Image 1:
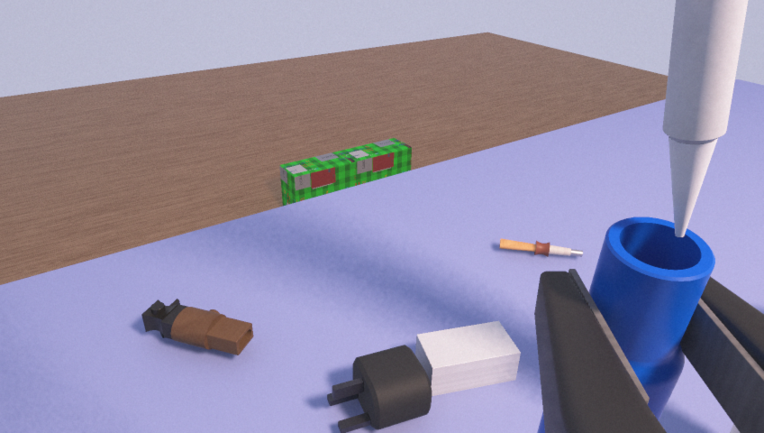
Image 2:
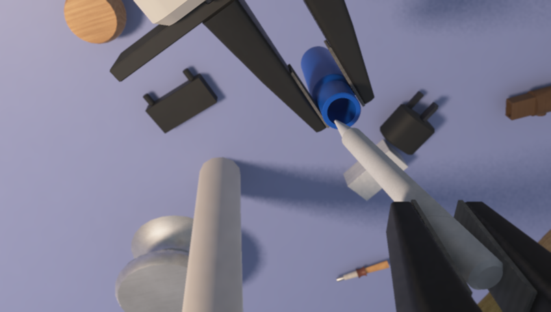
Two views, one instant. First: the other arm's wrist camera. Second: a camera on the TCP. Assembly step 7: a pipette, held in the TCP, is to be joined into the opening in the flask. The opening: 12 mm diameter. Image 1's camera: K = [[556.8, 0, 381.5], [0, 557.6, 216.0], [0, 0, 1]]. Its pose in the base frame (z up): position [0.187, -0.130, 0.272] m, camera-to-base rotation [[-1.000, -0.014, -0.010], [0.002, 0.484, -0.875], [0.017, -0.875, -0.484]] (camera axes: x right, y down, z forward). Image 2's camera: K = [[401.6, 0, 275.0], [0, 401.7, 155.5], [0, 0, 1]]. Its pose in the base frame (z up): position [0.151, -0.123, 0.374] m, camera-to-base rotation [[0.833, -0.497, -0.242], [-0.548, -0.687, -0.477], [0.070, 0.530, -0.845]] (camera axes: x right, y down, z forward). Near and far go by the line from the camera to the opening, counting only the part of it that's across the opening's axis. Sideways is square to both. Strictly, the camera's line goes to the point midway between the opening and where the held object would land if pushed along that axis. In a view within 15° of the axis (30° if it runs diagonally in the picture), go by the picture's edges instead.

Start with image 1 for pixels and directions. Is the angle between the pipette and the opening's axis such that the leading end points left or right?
right

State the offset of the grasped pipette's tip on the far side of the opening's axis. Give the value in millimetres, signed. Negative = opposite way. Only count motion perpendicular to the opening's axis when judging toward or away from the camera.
+4.0

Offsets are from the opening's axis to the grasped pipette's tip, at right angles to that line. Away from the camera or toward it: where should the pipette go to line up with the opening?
Toward it
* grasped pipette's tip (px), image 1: [679, 235]
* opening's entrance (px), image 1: [659, 244]
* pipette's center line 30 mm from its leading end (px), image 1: [704, 48]
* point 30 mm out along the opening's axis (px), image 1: [728, 59]
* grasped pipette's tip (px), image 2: [335, 121]
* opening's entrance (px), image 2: [341, 111]
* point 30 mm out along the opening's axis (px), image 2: [356, 141]
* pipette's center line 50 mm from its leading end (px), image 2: [390, 176]
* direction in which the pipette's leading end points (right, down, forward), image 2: [-0.20, -0.42, 0.89]
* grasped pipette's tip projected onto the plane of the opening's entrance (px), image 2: [335, 121]
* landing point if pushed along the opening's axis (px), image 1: [679, 236]
